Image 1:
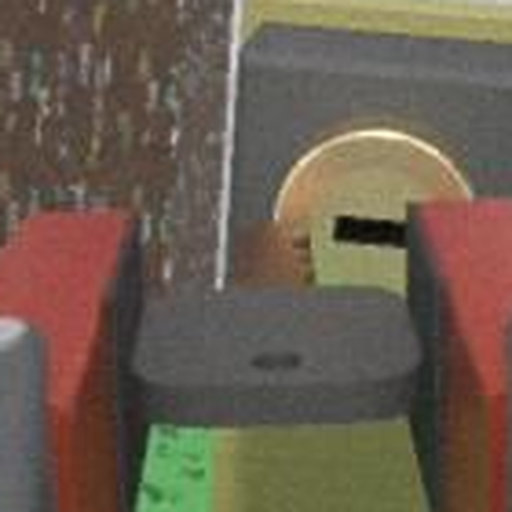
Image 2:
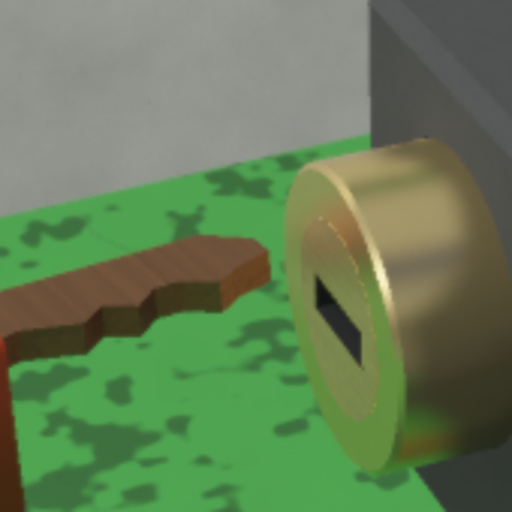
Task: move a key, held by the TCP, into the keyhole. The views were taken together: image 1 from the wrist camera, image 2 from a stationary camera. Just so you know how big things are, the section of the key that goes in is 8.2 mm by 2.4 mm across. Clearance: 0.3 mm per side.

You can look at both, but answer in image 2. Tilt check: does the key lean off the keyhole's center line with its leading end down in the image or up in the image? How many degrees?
4° up
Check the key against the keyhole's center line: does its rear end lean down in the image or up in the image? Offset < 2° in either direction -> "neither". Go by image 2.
Down
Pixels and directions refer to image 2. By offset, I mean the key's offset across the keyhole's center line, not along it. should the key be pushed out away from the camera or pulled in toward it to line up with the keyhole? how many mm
pulled in toward the camera, 9.3 mm
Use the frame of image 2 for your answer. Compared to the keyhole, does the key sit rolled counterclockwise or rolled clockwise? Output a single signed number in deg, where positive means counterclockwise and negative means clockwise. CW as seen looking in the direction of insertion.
6
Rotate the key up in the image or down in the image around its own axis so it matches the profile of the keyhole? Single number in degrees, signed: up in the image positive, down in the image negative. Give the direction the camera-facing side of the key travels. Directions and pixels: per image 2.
-6
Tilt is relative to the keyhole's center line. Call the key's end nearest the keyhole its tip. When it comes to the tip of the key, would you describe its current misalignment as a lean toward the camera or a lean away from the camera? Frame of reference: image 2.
Away
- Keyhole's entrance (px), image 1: (374, 232)
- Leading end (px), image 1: (273, 232)
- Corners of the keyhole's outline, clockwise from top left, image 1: (335, 214), (417, 222), (414, 249), (332, 241)
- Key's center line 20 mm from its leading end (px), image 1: (275, 294)
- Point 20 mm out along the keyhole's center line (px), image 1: (367, 290)
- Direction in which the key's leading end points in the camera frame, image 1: [-0.02, -0.28, 0.96]
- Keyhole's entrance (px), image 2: (338, 320)
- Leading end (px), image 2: (262, 259)
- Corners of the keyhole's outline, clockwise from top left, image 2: (314, 270), (362, 332), (362, 370), (315, 307)
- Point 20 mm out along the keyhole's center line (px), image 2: (58, 383)
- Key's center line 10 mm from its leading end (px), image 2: (134, 296)
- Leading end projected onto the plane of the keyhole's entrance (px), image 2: (283, 254)
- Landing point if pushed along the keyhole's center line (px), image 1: (274, 228)
